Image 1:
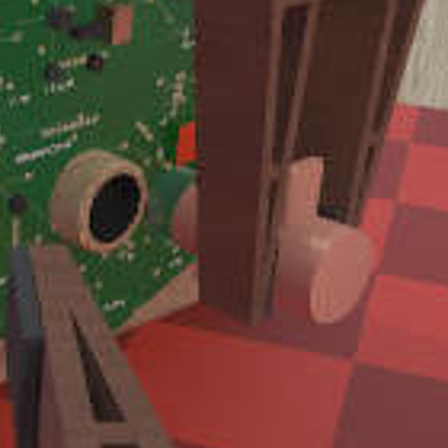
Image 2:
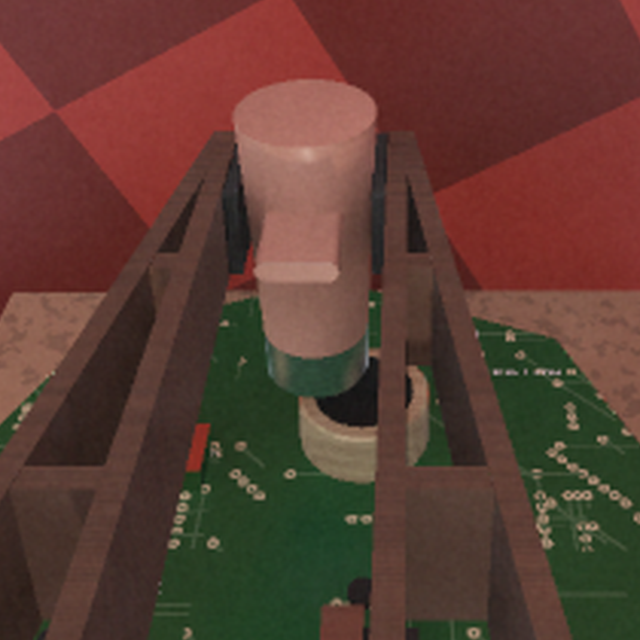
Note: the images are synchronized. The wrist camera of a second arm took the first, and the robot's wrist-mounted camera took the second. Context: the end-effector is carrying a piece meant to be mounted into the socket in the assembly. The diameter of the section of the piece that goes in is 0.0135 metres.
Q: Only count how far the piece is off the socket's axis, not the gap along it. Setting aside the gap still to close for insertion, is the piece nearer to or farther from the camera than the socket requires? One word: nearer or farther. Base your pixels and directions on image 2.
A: nearer
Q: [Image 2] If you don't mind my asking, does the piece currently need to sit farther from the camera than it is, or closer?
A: farther
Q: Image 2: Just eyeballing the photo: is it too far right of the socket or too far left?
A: It's too far left.
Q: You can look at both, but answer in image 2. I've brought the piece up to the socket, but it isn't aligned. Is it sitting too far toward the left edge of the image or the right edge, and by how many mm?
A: The left edge, 6.0 mm
